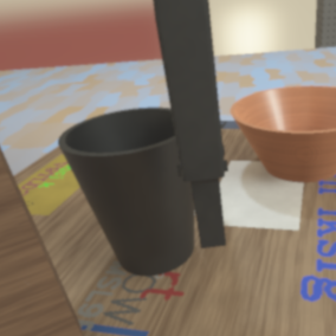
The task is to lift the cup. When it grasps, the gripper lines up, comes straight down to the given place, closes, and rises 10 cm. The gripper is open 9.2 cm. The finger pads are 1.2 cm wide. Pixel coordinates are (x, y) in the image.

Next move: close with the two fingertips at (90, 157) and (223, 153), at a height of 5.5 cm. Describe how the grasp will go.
It slips out as the fingers close.
